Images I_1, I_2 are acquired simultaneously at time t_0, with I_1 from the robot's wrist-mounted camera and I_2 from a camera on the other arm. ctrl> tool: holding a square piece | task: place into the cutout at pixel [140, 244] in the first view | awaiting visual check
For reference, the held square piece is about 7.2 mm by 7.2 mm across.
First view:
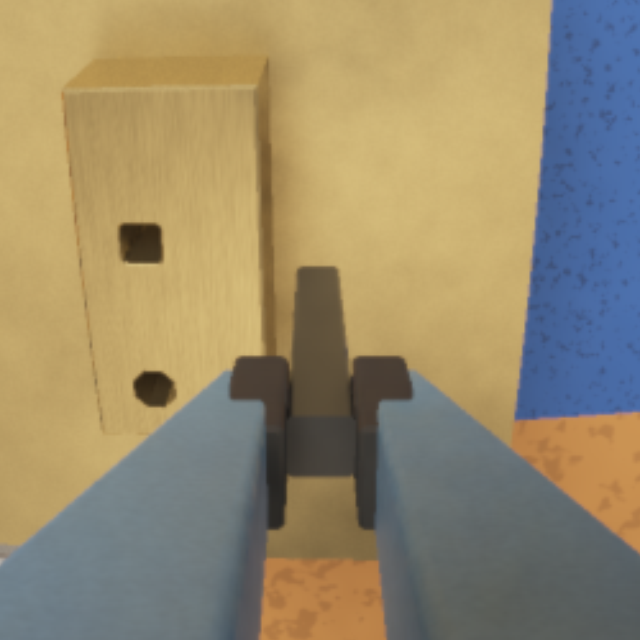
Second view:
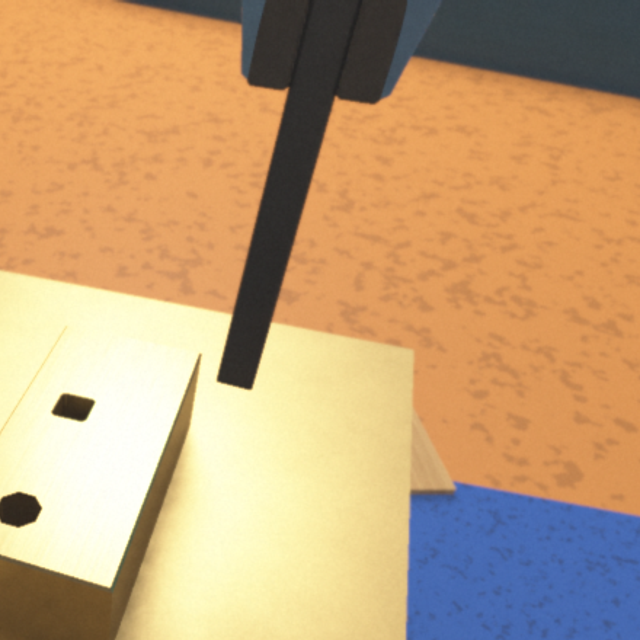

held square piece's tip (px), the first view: [317, 287]
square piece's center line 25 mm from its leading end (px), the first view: [318, 332]
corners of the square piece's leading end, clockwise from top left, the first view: [296, 266], [339, 266], [339, 308], [296, 308]
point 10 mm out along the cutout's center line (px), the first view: [129, 266]
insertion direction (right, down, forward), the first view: [0.04, -0.45, 0.89]
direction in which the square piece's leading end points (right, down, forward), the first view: [0.00, -0.27, 0.96]
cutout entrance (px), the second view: [73, 407]
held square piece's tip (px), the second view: [236, 378]
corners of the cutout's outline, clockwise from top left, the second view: [62, 392], [96, 399], [84, 422], [50, 414]
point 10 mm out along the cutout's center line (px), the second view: [73, 372]
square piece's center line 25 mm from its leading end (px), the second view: [268, 255]
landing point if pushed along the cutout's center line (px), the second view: [222, 442]
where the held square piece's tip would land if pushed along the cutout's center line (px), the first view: [320, 245]
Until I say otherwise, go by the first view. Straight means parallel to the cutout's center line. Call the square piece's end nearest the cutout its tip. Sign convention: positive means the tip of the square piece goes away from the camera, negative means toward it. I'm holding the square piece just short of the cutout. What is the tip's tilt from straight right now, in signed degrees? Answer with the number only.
11
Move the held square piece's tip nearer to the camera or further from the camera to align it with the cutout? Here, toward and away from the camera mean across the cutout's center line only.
further
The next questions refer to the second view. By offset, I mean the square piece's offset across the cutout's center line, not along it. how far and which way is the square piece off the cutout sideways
33.1 mm right
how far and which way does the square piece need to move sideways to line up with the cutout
33.1 mm left
